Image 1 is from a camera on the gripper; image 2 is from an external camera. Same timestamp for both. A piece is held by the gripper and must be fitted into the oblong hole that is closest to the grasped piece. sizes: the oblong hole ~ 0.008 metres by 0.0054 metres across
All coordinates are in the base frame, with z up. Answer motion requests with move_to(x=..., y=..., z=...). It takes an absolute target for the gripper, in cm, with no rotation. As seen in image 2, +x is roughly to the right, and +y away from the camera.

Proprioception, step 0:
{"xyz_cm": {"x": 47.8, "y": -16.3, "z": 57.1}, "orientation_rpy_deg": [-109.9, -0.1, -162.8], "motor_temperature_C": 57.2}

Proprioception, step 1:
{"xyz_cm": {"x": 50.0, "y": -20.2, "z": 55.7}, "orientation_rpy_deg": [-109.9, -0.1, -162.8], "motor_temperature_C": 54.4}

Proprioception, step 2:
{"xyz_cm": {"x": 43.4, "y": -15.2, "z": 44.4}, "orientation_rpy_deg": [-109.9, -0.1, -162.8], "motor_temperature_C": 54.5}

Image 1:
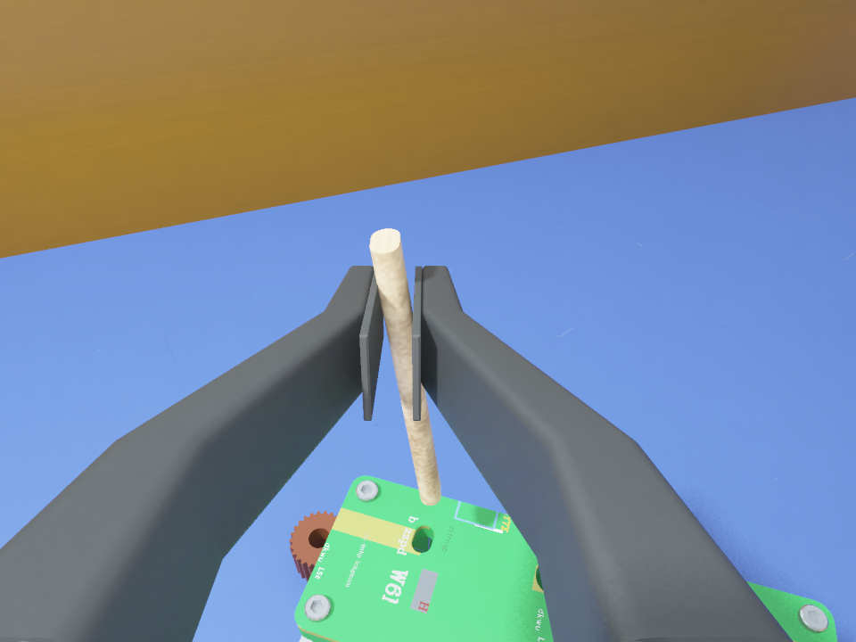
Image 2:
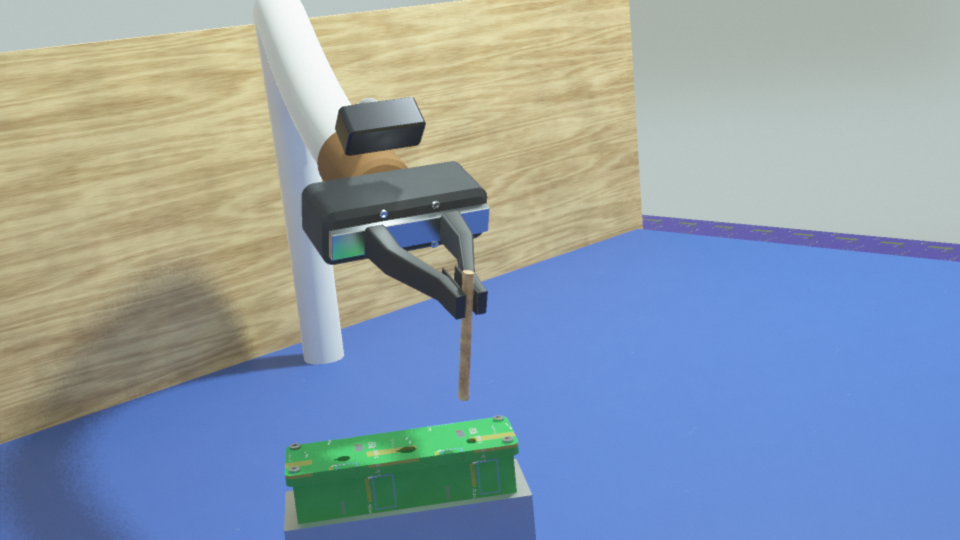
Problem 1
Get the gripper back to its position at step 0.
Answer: move_to(x=47.8, y=-16.3, z=57.1)

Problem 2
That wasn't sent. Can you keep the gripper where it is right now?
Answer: move_to(x=43.4, y=-15.2, z=44.4)
